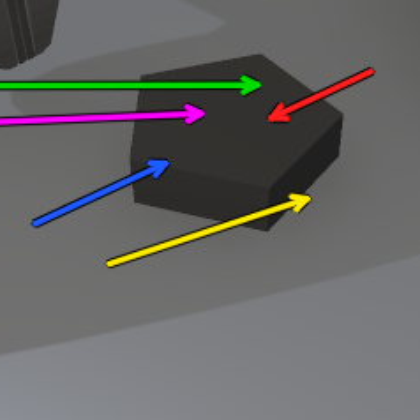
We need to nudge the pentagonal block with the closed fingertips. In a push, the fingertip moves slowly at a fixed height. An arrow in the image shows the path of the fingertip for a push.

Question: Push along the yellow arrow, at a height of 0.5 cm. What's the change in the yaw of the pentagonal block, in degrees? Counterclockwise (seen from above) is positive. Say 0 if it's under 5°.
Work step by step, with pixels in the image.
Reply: The push goes from (109, 263) to (307, 198).
In the image, it goes mostly right.
The center of mass is at (229, 136).
The push's line passes below the center of mass.
Pushing right, below the center of mass, turns it counterclockwise.
Answer: 31
